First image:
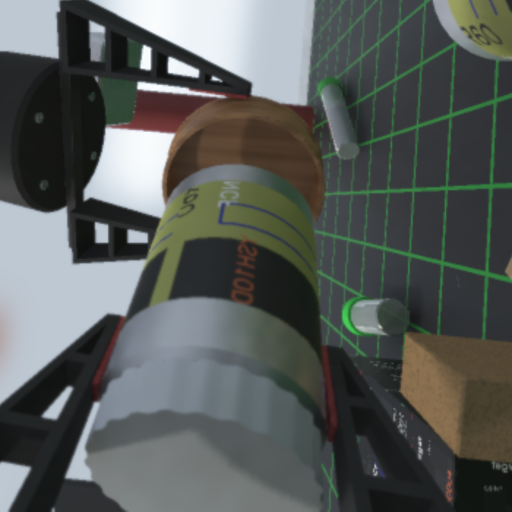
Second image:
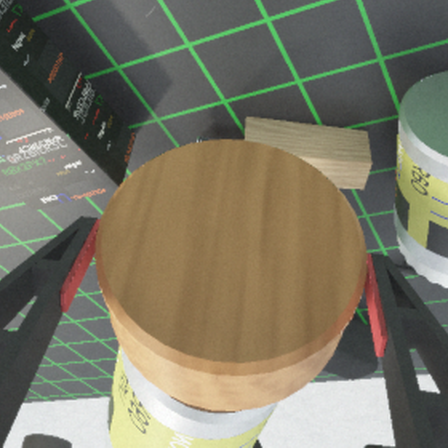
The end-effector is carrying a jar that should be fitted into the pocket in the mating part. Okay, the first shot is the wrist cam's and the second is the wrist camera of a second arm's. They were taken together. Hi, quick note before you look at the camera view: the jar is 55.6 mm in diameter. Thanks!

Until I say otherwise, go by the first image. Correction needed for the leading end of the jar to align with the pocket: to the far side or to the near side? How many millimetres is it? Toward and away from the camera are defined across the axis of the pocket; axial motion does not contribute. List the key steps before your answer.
The first image: leading end at (238, 224), pocket at (241, 191)
The second image: leading end at (214, 322), pocket at (227, 281)
Let g be the gap along the axis, d the offset away from the first image's camera, and s the offset to the right in the first image
s ≈ -0.4 mm
In the first image it looks 12.6 mm out along the axis: 0.43 g + 0.9 d = 12.6
In the second image it looks 12.1 mm out along the axis: 0.52 g - 0.05 d - 0.85 s = 12.1
Solving: g = 22.9 mm, d = 3.1 mm
Answer: Near side, 3.1 mm
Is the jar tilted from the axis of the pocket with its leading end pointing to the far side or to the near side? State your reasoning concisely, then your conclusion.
If it were straight, the jar would be seen about 29° from end-on
It's seen about 39° from end-on
Its back end leans 39 - 29 = 10° to the far side, so its leading end points to the near side
Answer: Near side
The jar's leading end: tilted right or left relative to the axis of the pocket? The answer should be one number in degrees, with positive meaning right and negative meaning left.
2
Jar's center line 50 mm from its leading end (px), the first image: (221, 332)
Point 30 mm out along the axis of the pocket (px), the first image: (238, 227)
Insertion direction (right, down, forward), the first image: [0.13, -0.37, 0.92]
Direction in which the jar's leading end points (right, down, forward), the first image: [0.17, -0.51, 0.84]
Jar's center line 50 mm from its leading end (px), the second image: (188, 394)
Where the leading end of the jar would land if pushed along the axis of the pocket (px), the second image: (217, 281)
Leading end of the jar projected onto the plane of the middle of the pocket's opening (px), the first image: (240, 198)
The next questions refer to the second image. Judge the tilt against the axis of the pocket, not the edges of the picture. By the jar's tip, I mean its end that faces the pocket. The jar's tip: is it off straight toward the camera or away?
Away, by 2°.
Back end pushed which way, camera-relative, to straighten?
Away from the camera.
